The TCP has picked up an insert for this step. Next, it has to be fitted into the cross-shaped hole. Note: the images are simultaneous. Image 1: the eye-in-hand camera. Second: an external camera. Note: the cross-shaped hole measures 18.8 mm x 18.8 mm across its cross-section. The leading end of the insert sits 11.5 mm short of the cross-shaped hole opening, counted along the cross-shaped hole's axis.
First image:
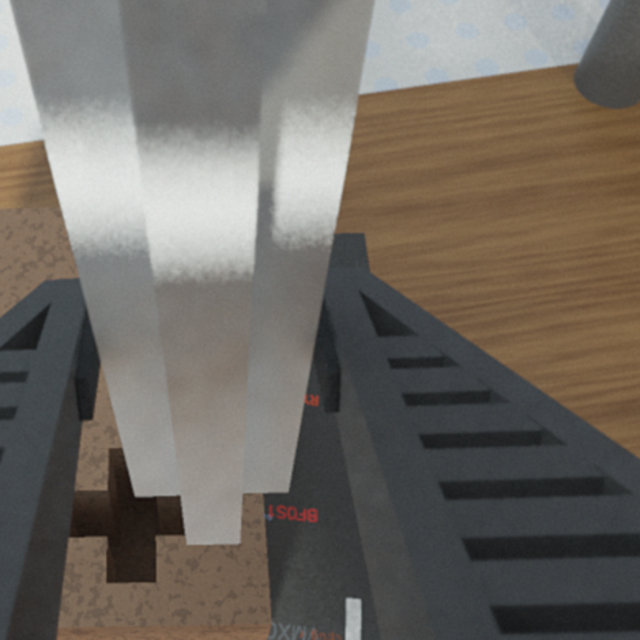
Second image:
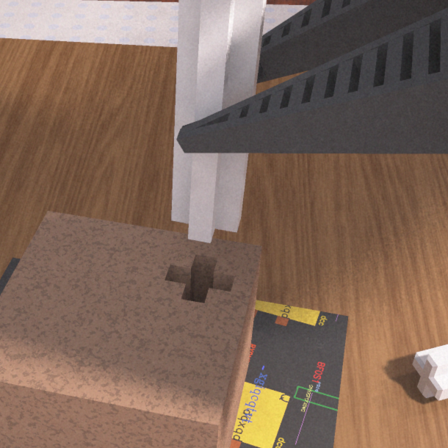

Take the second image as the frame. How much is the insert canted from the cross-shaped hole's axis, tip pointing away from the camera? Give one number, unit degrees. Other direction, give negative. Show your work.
If it were straight, the insert would be seen about 50° from end-on
It's seen about 49° from end-on
Its top leans 50 - 49 = 1° towards the camera, so its tip points away from the camera
So: 1

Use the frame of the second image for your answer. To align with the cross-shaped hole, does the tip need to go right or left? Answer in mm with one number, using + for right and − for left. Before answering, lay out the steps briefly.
Tip at (206, 222), cross-shaped hole at (199, 278)
Gap along the axis ≈ 11.5 mm
Pushed straight in, it lands at (204, 253)
Its miss has a component of 3.4 px right
Scale that way ≈ 3.52 px/mm
Offset = 3.4 / 3.52 = 1.0 mm
So: -1.0

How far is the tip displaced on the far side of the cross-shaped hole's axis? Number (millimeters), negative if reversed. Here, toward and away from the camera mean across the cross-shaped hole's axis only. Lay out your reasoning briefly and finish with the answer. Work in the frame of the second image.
The second image: tip at (206, 222), cross-shaped hole at (199, 278)
The first image: tip at (210, 473), cross-shaped hole at (131, 512)
Let g be the gap along the axis, d the offset away from the second image's camera, and s the offset to the right in the second image
s ≈ 1.0 mm
In the second image it looks 15.6 mm out along the axis: 0.72 g + 0.69 d = 15.6
In the first image it looks 10.5 mm across the axis (right is positive): 1.0 d = 10.5
Solving: g = 11.6 mm, d = 10.5 mm
So: 10.5

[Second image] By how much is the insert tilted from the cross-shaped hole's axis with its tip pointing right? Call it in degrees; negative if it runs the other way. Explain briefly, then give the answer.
Tip at (206, 222)
50 mm back along its center line: (218, 62)
If it were straight, that would be at (214, 59)
The difference has a component of 4.3 px right
At about 4.26 px/mm, that's 4.3 / 4.26 = 1.0 mm
Its top leans asin(1.0 / 50) = 1° that way, so its tip points left
So: -1
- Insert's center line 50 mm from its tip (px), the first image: (202, 255)
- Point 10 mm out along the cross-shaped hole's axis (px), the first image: (126, 486)
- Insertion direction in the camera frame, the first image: [0.03, 0.51, 0.86]
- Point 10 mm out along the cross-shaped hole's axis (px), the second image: (201, 251)
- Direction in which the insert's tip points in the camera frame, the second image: [-0.03, 0.70, 0.72]
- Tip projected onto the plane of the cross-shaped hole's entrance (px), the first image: (209, 504)
